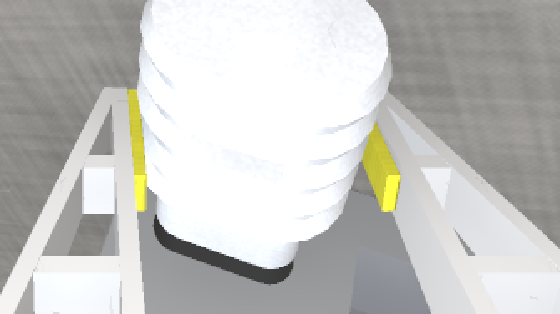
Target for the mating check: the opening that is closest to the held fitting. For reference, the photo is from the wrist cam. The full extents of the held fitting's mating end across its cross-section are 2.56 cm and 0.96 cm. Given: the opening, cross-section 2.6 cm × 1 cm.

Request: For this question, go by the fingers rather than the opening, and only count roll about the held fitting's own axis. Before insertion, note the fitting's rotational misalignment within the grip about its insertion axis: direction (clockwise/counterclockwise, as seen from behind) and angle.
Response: Clockwise, 20°

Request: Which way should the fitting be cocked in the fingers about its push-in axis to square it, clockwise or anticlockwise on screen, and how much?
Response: anticlockwise, 20°

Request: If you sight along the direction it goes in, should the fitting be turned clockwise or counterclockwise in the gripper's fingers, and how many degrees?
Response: Counterclockwise, 20 degrees
